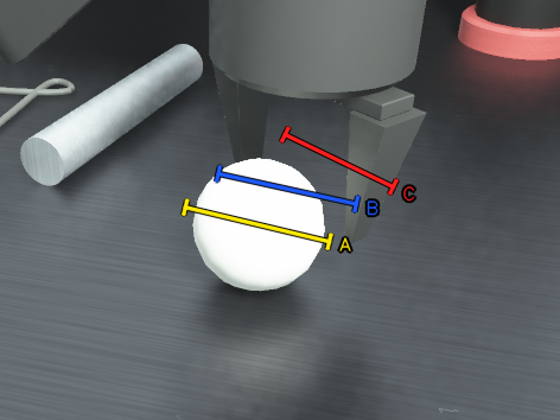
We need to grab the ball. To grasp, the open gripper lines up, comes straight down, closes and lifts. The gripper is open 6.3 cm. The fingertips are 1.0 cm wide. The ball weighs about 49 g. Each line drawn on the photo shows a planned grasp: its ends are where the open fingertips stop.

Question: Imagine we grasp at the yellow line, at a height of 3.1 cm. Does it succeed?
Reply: Yes
